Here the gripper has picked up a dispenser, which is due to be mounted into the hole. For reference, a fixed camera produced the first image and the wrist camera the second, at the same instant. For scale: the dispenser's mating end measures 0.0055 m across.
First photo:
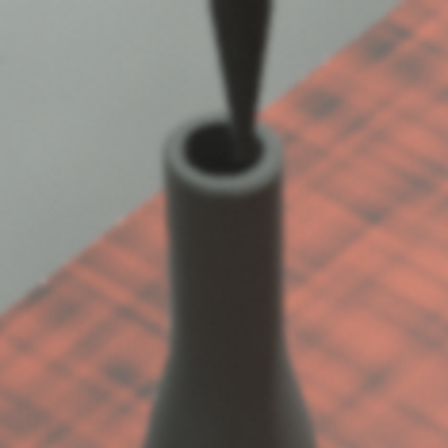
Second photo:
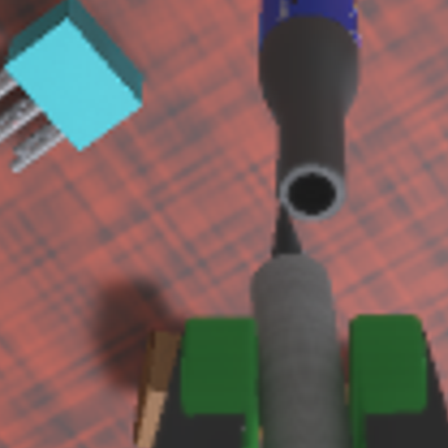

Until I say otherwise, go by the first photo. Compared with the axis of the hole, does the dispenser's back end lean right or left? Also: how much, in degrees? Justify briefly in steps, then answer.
Tip at [243, 157]
10 mm back along its center line: [241, 44]
If it were straight, that would be at [242, 50]
The difference has a component of 0.2 px left
At about 14.19 px/mm, that's 0.2 / 14.19 = 0.0 mm
Its back end leans asin(0.0 / 10) = 0° that way
Answer: 0°
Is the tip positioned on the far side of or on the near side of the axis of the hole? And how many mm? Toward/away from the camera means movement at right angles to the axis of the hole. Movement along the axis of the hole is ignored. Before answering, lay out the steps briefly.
The first photo: tip at [243, 157], hole at [223, 149]
The second photo: tip at [282, 208], hole at [311, 194]
Let g be the gap along the axis, d the offset away from the first photo's camera, and s the offset to the right in the first photo
s ≈ 1.5 mm
In the first photo it looks -0.6 mm out along the axis: 0.74 g + 0.67 d = -0.6
In the second photo it looks -3.7 mm across the axis (right is positive): 0.97 d - 0.26 s = -3.7
Solving: g = 2.3 mm, d = -3.4 mm
Answer: 3.4 mm to the near side
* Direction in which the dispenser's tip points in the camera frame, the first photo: [-0.06, 0.62, 0.78]
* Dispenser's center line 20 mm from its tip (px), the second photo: [291, 298]
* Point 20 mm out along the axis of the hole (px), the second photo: [313, 281]
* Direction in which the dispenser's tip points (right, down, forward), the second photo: [-0.07, -0.54, 0.84]
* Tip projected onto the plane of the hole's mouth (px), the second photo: [282, 198]
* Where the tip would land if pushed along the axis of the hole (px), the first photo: [244, 181]
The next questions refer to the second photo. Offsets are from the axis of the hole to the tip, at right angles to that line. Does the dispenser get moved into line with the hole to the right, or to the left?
right
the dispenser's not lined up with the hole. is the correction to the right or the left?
to the right
